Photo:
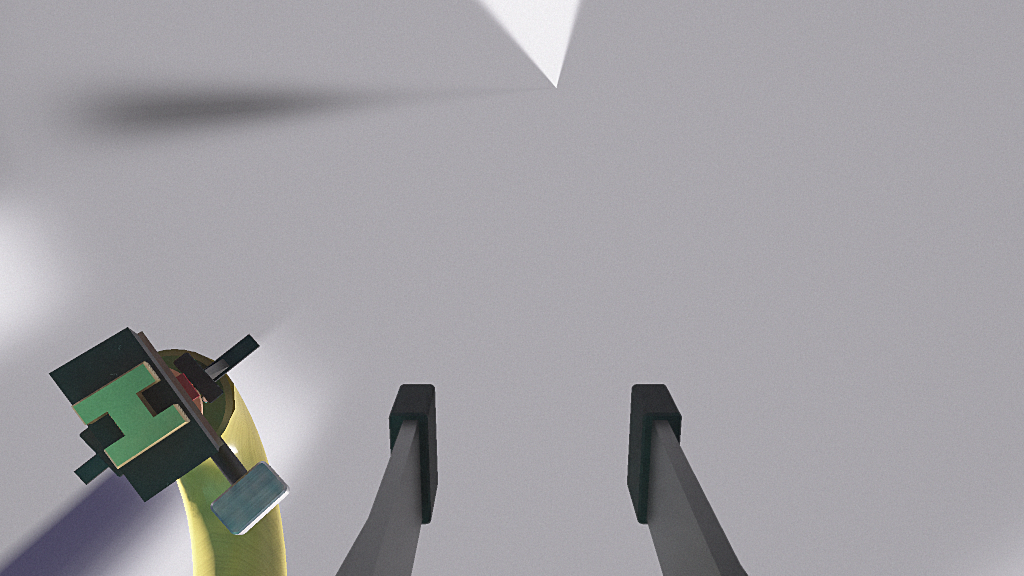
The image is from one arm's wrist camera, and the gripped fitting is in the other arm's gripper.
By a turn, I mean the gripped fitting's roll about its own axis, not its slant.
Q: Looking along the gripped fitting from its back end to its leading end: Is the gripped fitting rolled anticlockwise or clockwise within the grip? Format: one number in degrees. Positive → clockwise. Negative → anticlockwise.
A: -5.9

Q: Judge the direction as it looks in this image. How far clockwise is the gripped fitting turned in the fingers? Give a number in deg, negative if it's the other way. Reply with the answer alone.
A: 5.9

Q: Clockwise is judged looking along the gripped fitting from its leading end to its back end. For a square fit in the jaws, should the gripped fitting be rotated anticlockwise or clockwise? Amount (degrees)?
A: anticlockwise, 5.9 degrees
